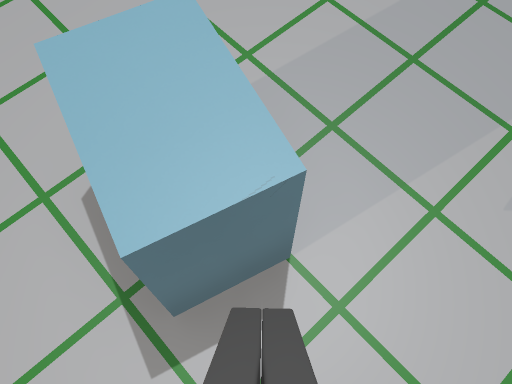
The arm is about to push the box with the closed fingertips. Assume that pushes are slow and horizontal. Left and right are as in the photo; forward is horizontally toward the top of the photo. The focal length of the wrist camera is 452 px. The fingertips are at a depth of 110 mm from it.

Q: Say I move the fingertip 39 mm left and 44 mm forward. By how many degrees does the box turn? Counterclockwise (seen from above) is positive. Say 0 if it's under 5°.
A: -31

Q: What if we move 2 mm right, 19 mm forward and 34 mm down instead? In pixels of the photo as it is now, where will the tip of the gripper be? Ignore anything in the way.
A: [268, 293]

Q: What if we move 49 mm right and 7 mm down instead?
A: [452, 343]
